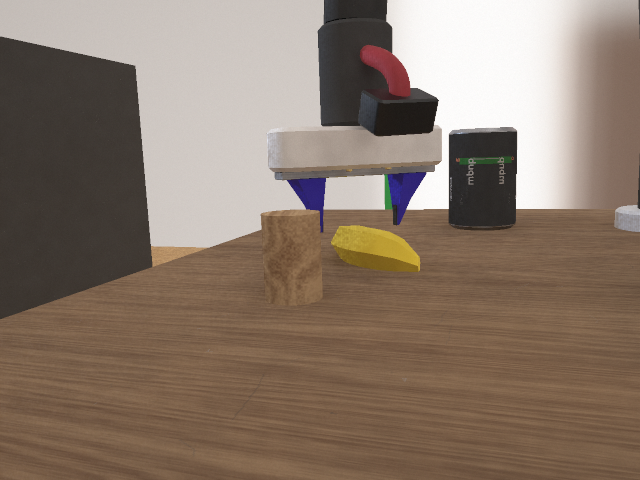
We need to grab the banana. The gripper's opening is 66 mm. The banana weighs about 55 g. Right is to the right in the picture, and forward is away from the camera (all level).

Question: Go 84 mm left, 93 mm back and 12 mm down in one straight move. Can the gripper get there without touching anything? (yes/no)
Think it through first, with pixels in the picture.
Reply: Path of the gripper's tip: (359, 228) to (240, 270)
Height above the table: 29 mm to 17 mm
After 25 mm, a finger hits the banana at (378, 231).
Answer: no
